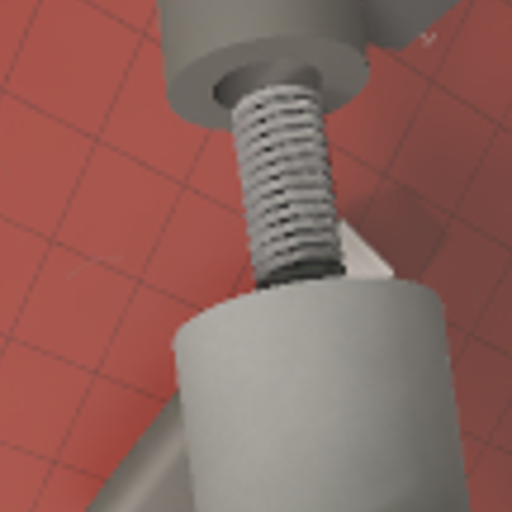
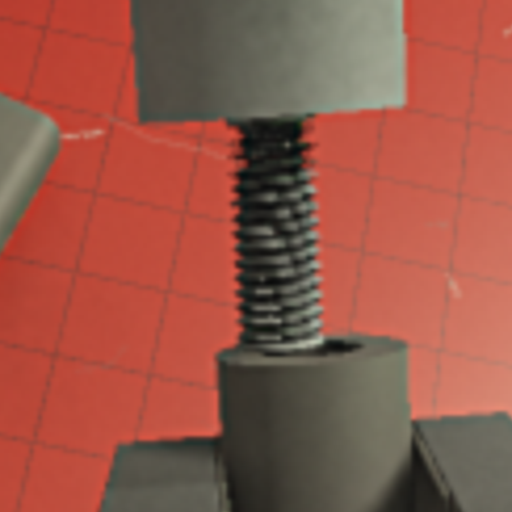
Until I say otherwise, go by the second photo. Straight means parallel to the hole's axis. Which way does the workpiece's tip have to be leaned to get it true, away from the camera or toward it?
Toward
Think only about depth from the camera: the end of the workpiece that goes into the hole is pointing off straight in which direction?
Away from the camera
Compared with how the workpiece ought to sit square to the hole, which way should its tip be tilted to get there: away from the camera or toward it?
Toward it
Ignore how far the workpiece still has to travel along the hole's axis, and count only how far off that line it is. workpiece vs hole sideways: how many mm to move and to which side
3 mm, right
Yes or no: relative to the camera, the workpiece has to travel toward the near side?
Yes
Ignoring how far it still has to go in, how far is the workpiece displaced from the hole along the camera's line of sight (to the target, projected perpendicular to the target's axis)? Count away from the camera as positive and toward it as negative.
+2 mm
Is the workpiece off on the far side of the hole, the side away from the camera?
Yes
